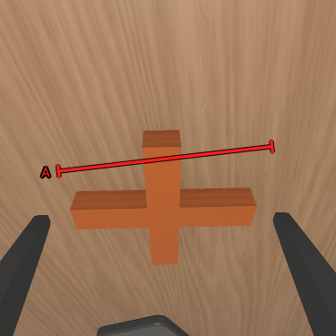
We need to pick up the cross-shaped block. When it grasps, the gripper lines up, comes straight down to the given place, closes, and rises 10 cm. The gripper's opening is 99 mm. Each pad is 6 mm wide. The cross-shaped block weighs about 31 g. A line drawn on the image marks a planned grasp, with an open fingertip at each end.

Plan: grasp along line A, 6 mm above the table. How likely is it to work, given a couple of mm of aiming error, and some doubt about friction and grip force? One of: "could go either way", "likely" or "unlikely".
likely
